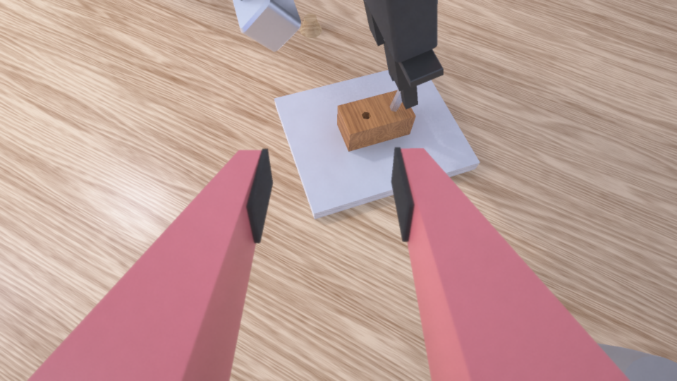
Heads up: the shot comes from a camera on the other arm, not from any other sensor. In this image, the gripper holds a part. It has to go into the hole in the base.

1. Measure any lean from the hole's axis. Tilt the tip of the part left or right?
Right
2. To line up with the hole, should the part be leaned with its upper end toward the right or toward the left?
Its upper end should be leaned toward the left.
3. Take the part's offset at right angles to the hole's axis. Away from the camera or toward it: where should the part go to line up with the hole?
Toward it
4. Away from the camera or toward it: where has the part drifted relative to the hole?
Away from it
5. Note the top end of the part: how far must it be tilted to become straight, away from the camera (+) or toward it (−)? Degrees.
11°
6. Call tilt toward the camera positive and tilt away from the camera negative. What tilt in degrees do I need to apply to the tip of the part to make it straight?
+11°
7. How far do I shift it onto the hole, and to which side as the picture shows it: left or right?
21 mm to the left
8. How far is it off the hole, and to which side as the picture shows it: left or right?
21 mm to the right
